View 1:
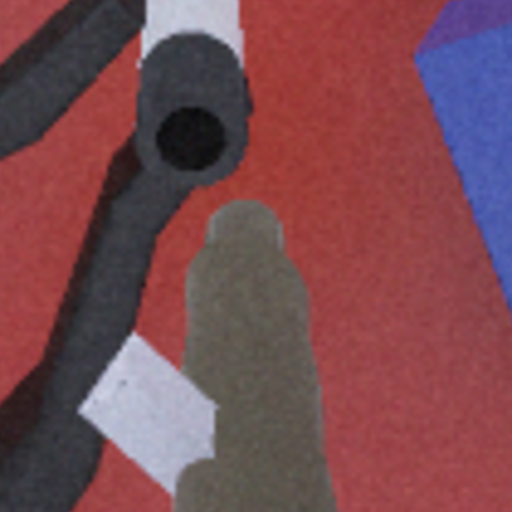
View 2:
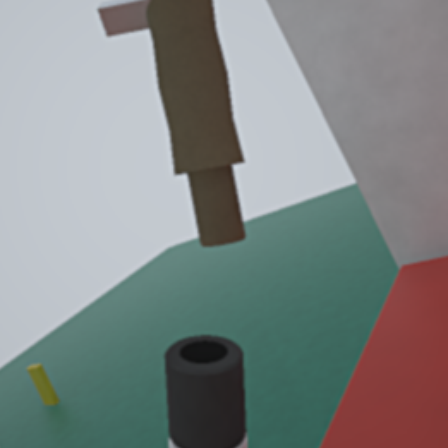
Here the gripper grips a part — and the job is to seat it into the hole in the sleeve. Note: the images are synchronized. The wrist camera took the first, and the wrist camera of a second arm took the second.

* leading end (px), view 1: (244, 235)
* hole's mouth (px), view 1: (191, 139)
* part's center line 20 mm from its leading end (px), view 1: (249, 342)
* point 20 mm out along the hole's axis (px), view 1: (191, 253)
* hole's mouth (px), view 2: (203, 351)
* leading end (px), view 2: (223, 242)
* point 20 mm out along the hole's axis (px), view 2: (197, 228)
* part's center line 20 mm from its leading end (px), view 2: (200, 122)
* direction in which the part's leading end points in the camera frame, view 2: [0.18, 0.98, -0.04]
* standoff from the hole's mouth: 16.8 mm
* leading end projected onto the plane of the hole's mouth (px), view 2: (227, 341)
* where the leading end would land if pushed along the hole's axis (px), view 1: (238, 142)

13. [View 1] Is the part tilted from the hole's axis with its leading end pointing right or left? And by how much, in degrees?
1° right

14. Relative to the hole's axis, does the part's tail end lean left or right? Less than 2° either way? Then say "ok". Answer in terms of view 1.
ok

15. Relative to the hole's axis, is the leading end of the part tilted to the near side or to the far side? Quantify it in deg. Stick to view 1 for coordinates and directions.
10° to the far side

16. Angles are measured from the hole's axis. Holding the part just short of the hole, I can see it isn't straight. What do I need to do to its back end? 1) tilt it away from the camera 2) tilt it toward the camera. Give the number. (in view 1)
1

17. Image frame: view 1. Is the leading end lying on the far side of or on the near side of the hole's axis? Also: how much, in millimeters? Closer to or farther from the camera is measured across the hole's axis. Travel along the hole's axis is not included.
0.5 mm to the far side

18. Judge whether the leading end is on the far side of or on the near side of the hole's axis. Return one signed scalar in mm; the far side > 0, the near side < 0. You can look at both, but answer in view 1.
0.5

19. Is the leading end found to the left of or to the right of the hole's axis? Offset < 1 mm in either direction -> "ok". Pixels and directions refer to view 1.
right

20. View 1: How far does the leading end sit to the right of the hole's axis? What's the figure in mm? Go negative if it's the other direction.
5.2

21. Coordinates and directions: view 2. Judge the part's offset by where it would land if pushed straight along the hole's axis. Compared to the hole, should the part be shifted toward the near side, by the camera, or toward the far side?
Toward the near side, 3.3 mm.

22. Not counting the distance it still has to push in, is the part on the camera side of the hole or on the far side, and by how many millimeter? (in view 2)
On the far side, 3.3 mm.
